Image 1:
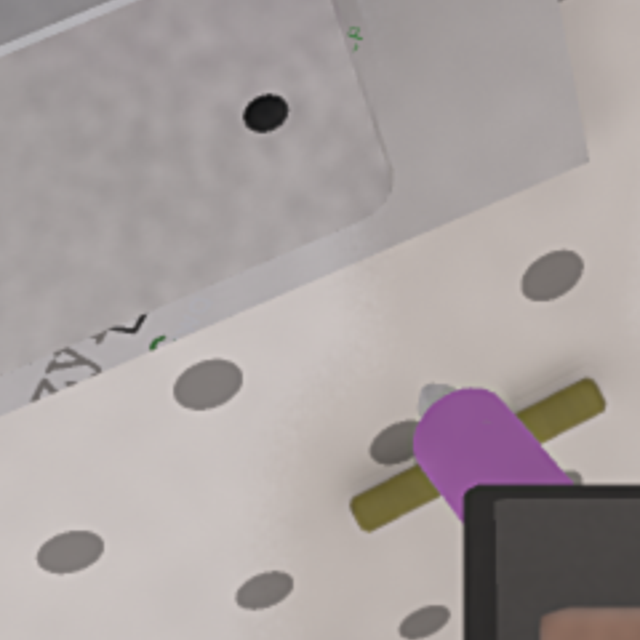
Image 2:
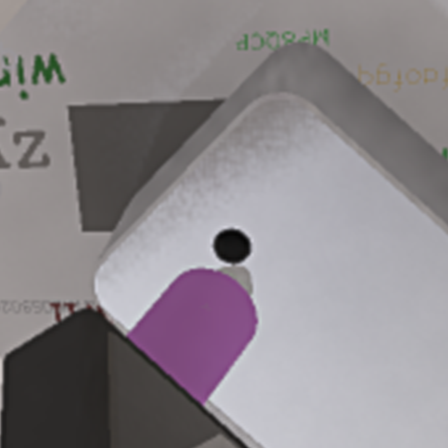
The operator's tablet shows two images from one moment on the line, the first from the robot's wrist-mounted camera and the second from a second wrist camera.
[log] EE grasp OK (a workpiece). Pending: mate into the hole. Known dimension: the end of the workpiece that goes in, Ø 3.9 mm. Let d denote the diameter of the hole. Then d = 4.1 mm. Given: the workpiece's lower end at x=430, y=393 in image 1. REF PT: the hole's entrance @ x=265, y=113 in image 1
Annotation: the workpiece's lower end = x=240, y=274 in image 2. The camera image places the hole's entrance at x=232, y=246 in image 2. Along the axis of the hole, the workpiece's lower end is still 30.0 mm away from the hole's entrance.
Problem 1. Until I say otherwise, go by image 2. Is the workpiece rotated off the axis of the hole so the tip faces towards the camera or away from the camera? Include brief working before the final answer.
Tip at x=240, y=274
10 mm back along its center line: x=197, y=328
If it were straight, that would be at x=225, y=320
The difference has a component of 18.3 px away from the camera
At about 10.29 px/mm, that's 18.3 / 10.29 = 1.8 mm
Its back end leans asin(1.8 / 10) = 10° that way, so its tip points towards the camera
So: Towards
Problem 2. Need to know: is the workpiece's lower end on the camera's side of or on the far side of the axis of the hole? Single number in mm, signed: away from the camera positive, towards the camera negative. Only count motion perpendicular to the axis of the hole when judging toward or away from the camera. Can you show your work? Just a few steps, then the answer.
Image 2: tip at x=240, y=274, hole at x=232, y=246
Image 1: tip at x=430, y=393, hole at x=265, y=113
Let g be the gap along the axis, d the offset away from image 2's camera, and s the offset to the right in image 2
s ≈ 1.8 mm
In image 2 it looks 2.2 mm out along the axis: 0.4 g + 0.91 d - 0.01 s = 2.2
In image 1 it looks 27.3 mm out along the axis: 0.63 g - 0.72 d + 0.29 s = 27.3
Solving: g = 30.1 mm, d = -10.8 mm
So: -10.8
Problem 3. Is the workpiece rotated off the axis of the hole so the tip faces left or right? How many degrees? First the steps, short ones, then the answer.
Tip at x=240, y=274
10 mm back along its center line: x=197, y=328
If it were straight, that would be at x=225, y=320
The difference has a component of 23.8 px left
At about 11.62 px/mm, that's 23.8 / 11.62 = 2.0 mm
Its back end leans asin(2.0 / 10) = 12° that way, so its tip points right
So: Right, 12°
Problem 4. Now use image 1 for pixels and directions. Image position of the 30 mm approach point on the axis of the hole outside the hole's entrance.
x=368, y=330
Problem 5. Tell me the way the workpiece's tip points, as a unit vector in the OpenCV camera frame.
[-0.39, -0.46, 0.79]
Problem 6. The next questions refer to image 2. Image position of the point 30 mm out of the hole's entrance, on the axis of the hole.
x=189, y=366
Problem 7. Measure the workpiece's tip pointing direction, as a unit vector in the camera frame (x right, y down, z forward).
[0.48, -0.47, 0.74]
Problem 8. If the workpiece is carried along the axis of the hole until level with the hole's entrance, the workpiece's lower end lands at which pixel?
x=277, y=165
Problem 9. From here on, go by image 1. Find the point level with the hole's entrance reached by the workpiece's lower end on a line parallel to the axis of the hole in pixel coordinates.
x=325, y=180
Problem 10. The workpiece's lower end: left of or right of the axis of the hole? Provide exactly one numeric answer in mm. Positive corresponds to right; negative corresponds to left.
2.3
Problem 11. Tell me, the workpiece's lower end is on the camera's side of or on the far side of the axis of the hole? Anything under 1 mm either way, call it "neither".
Far side
